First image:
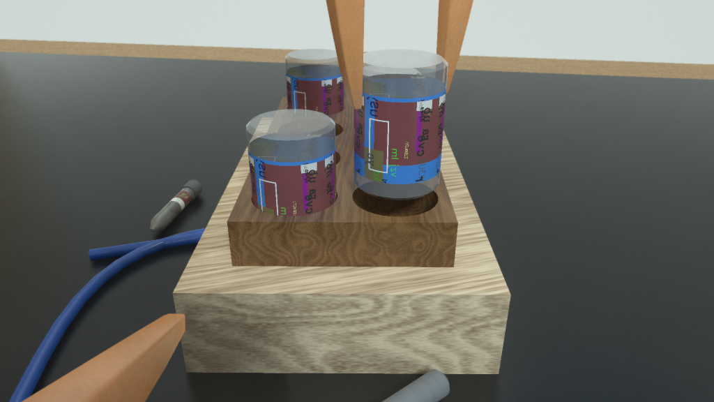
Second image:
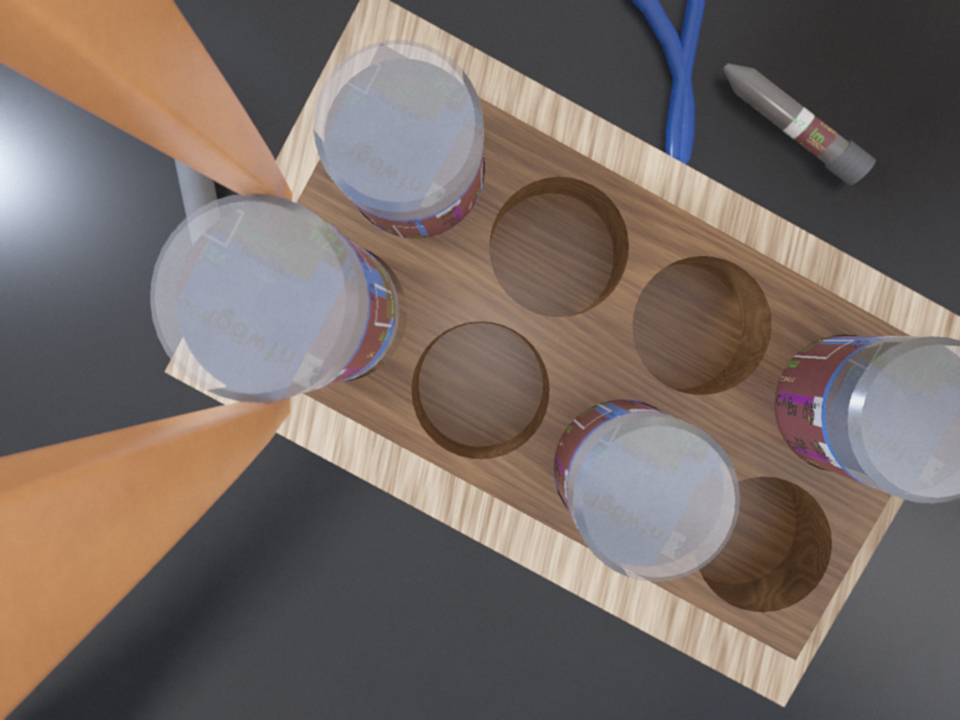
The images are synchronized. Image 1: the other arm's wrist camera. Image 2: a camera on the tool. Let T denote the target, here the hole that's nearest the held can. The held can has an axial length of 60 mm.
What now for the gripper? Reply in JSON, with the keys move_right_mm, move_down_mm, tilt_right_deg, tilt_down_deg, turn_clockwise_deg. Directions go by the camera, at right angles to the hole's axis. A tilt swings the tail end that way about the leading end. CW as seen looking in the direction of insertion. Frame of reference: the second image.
{"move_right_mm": 0.5, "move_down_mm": -0.1, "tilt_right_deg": 0, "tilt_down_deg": 0, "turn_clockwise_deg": 0}
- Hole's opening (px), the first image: (395, 196)
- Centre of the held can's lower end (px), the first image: (396, 183)
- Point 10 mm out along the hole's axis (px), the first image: (395, 178)
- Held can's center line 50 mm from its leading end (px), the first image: (400, 81)
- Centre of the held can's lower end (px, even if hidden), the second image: (329, 311)
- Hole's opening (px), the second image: (337, 312)
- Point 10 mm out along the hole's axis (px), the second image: (329, 311)
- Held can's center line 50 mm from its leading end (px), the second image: (269, 301)
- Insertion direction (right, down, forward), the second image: [0.00, -0.04, 1.00]
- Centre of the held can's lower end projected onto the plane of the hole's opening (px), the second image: (335, 312)
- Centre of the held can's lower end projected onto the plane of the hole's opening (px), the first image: (395, 196)
